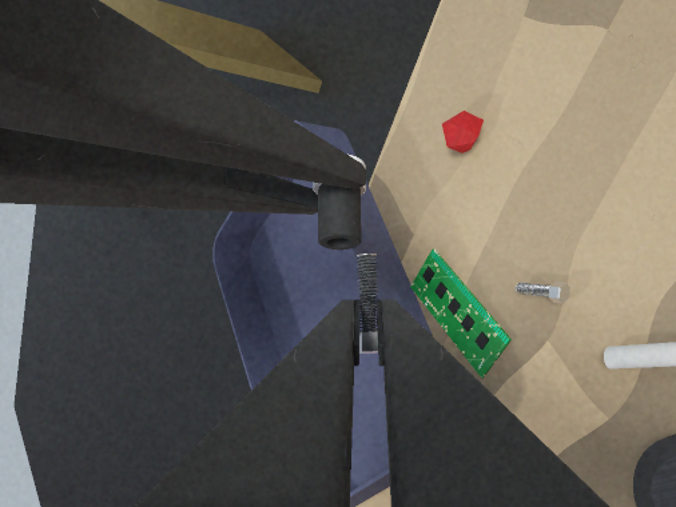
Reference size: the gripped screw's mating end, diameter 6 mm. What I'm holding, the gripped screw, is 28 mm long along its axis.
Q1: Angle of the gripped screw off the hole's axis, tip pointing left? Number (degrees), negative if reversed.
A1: 1
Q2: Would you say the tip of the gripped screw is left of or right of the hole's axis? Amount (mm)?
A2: Right, 7.6 mm
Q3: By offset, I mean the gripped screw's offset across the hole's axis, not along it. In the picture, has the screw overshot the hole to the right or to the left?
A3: It has overshot to the right.
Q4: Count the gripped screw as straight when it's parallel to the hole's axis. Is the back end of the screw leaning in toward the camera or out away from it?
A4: away
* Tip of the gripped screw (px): (366, 254)
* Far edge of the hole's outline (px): (340, 247)
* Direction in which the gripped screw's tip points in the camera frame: [-0.03, -1.00, 0.02]
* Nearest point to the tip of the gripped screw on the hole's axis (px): (339, 256)
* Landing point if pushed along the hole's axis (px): (366, 241)
